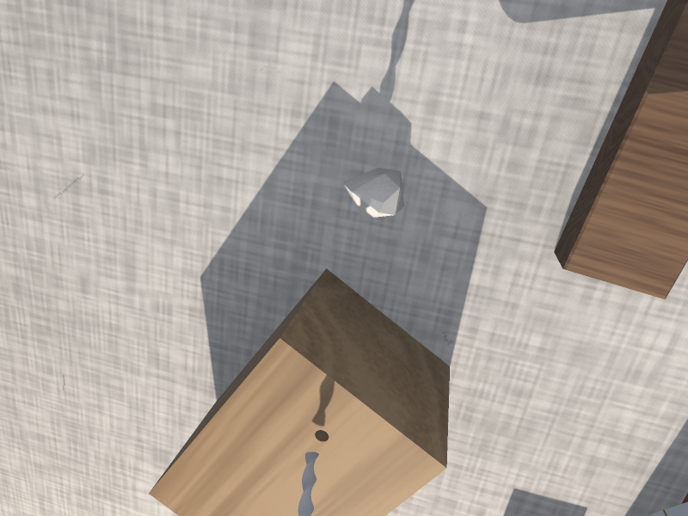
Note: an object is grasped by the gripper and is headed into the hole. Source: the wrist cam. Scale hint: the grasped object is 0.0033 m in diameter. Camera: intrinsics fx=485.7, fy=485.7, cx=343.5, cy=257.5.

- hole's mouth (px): [321, 435]
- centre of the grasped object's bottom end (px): [312, 454]
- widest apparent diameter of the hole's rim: 14 px
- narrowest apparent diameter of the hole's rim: 11 px
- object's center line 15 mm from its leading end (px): [306, 503]
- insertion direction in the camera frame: [0.22, -0.35, 0.91]
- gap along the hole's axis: 4.5 mm
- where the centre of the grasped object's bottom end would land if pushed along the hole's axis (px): [317, 441]

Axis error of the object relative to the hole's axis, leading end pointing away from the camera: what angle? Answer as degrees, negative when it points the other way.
7

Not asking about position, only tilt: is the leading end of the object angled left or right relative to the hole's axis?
left

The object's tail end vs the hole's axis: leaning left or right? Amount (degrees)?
right, 10°

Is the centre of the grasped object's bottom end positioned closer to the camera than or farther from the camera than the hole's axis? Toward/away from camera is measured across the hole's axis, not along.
farther

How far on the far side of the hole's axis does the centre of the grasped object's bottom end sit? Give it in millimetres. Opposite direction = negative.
2.1

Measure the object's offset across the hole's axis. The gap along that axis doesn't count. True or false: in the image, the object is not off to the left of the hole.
False

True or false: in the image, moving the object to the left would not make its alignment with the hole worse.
False
